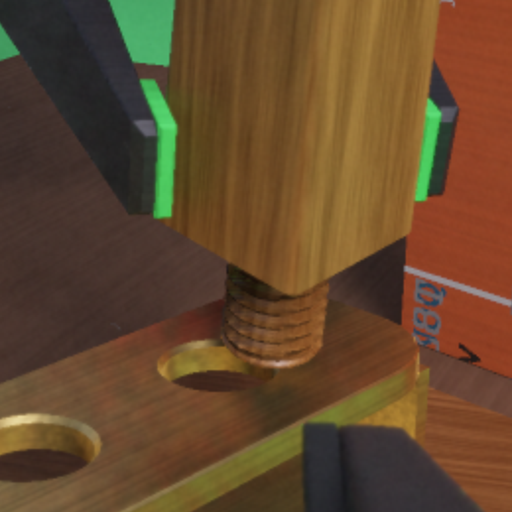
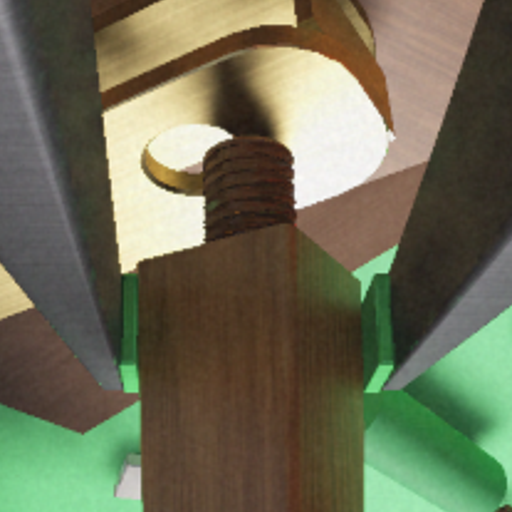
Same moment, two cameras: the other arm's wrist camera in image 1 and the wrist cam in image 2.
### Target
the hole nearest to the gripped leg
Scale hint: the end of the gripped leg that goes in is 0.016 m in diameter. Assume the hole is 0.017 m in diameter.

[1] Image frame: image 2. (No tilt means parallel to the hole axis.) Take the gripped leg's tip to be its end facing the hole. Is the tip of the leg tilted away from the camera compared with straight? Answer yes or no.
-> no

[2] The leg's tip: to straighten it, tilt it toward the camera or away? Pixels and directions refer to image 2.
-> Away, by 12°.

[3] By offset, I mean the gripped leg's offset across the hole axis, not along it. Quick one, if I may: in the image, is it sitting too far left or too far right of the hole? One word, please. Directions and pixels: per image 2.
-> right

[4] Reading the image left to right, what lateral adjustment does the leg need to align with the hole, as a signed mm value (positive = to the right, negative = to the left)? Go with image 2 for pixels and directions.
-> -9.2 mm

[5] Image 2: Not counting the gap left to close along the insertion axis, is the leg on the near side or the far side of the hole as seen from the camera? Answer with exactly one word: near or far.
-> near

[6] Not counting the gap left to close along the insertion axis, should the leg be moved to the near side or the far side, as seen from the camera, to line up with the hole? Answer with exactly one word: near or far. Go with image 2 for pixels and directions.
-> far

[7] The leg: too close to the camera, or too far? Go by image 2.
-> Too close
